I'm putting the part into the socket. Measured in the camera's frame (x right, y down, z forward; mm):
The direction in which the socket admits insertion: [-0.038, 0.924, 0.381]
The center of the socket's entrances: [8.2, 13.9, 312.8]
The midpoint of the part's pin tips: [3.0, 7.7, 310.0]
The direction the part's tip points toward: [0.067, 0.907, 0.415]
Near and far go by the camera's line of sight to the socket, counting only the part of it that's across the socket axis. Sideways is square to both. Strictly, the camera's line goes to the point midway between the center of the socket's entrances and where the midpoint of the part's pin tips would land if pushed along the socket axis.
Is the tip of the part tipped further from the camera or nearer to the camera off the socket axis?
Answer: Further
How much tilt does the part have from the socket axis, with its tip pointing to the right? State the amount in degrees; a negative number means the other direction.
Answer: 6
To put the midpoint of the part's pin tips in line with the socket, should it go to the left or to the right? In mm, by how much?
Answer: 5.5 mm right
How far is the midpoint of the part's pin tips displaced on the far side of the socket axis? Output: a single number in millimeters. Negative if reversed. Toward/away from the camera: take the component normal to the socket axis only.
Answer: -0.4
